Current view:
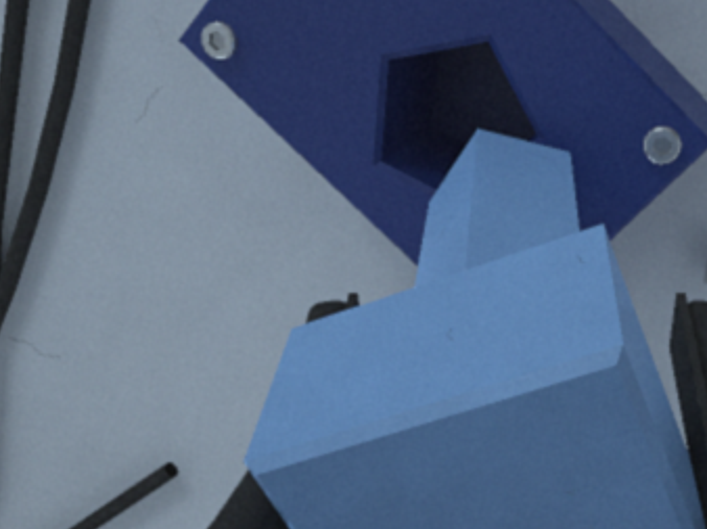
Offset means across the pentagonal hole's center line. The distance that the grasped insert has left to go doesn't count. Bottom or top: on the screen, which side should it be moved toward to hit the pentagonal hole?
top

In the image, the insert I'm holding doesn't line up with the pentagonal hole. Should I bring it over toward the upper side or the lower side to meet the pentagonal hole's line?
upper

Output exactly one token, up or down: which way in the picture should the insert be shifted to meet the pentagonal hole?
up

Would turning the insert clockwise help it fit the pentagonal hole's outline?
No.

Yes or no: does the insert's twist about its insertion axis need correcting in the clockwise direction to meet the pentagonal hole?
No

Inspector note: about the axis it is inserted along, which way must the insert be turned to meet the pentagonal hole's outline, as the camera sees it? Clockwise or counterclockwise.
counterclockwise

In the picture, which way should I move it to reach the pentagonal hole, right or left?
left

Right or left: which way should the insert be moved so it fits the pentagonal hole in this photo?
left

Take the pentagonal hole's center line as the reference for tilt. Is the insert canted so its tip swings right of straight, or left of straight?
Left

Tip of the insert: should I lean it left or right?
Right.

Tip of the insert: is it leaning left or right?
Left.

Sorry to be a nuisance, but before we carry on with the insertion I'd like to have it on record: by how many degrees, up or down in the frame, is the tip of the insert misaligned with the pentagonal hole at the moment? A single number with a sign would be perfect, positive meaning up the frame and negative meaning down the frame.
+11°

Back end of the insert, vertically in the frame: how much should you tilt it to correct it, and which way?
11°, up

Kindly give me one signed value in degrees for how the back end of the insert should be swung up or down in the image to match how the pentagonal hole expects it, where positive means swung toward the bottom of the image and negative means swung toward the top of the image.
-11°
